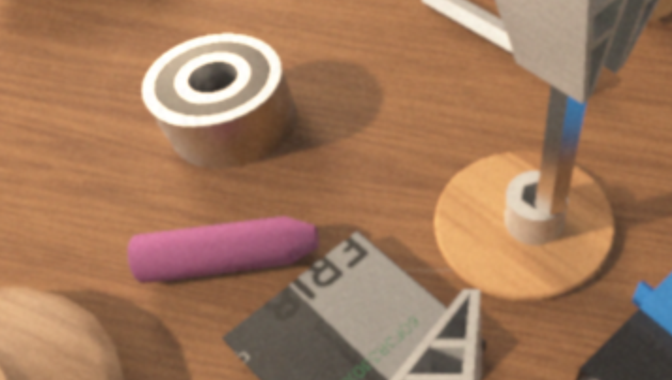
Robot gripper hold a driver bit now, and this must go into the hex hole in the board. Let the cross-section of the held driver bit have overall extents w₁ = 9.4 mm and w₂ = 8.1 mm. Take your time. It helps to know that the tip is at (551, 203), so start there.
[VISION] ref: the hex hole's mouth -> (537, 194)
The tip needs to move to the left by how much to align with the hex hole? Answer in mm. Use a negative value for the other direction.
+3.9
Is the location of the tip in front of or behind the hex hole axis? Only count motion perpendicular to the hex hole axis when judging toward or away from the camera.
in front
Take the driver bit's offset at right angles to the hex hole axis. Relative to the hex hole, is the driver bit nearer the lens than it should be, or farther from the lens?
Nearer
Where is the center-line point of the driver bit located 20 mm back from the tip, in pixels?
(559, 152)
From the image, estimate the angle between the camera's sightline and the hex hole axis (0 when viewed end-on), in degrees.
38
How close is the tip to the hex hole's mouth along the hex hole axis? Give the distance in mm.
0.5 mm
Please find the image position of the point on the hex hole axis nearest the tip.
(537, 193)
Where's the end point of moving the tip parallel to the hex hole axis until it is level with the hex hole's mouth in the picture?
(550, 204)
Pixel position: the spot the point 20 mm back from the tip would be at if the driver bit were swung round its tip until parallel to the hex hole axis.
(558, 153)
